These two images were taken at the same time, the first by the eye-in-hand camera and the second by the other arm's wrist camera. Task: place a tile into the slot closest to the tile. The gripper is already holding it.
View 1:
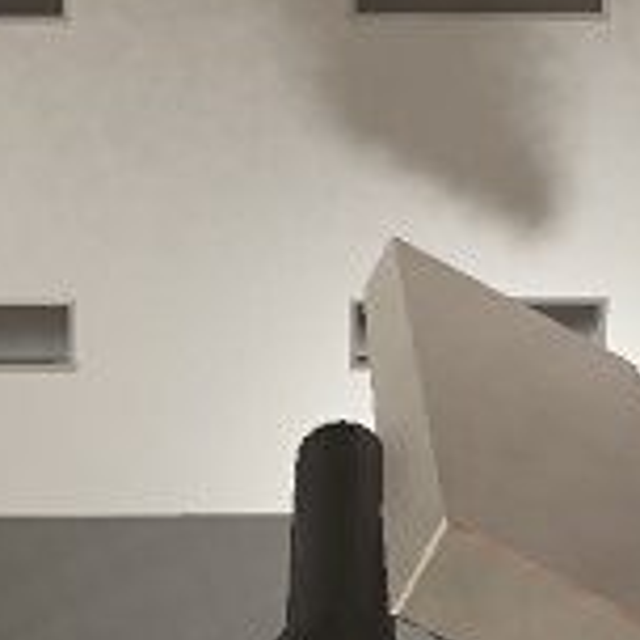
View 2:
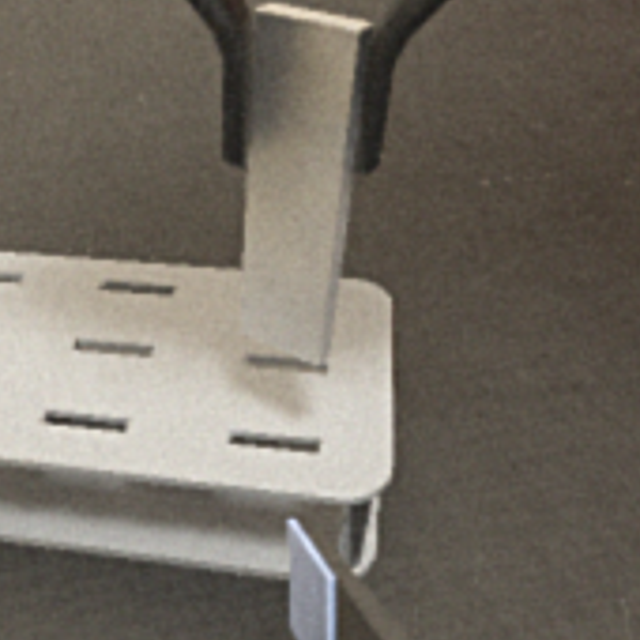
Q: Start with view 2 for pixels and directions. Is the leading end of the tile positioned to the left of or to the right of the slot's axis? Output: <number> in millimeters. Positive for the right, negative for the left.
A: +0.2
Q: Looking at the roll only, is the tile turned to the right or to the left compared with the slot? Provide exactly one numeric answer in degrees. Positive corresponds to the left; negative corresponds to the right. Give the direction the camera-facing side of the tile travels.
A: +28
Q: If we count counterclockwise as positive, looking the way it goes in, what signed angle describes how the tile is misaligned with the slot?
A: -28°
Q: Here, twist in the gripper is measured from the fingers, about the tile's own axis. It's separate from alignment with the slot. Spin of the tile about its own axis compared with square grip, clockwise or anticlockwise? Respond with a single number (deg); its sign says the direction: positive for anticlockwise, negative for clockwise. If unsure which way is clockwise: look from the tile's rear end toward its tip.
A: -28
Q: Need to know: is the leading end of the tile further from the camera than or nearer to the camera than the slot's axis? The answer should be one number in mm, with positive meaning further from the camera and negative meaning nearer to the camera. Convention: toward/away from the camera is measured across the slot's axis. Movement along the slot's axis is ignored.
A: +4.8
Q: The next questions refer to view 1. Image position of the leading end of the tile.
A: (498, 325)
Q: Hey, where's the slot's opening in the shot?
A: (478, 333)
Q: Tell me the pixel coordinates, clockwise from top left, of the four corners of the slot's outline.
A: (356, 305), (600, 303), (599, 362), (356, 363)
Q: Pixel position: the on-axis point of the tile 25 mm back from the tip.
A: (540, 429)
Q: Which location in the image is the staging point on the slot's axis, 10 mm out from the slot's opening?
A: (487, 365)
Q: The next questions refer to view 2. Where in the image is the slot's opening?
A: (275, 439)
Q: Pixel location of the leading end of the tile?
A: (283, 345)
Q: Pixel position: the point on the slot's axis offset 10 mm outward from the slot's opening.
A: (278, 400)
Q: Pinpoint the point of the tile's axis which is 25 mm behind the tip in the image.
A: (294, 223)
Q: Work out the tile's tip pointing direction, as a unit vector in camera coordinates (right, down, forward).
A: [0.03, 0.75, 0.66]
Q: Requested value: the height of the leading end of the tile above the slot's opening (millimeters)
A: 19.4 mm
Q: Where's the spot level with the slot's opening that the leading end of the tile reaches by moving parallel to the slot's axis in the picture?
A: (277, 424)
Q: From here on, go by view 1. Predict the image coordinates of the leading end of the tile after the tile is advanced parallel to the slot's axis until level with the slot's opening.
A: (478, 268)
